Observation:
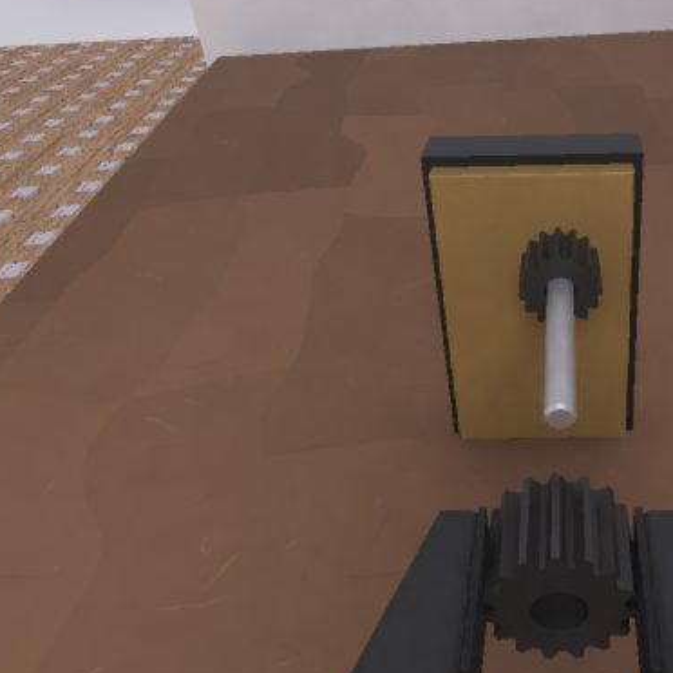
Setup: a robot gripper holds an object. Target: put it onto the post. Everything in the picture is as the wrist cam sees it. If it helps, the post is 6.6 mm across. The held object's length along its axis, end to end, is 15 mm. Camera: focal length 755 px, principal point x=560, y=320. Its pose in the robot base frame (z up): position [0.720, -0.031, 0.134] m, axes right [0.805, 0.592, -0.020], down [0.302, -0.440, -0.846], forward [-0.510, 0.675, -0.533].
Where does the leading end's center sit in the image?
x=559, y=524
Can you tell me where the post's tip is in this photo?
x=560, y=419
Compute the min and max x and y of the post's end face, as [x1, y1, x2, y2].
[547, 409, 572, 428]
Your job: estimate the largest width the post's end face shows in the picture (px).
25 px
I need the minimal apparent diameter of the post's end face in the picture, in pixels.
20 px
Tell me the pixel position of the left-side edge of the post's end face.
x=547, y=419
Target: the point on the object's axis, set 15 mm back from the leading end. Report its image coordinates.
x=559, y=609
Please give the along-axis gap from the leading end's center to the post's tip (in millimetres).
34.6 mm
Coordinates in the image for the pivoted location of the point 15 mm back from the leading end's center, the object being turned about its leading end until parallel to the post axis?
x=559, y=609
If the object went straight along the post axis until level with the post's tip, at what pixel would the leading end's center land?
x=560, y=385
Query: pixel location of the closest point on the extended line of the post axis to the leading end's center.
x=559, y=560
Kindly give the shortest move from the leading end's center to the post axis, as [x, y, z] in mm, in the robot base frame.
[-0.1, -0.1, -8.1]
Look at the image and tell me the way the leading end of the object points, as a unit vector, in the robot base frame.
[-0.59, 0.81, 0.00]
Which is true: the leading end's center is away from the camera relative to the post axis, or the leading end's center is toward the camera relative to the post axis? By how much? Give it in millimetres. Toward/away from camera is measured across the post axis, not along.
toward, 8.1 mm
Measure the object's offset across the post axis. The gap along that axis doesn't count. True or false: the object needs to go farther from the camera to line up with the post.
True
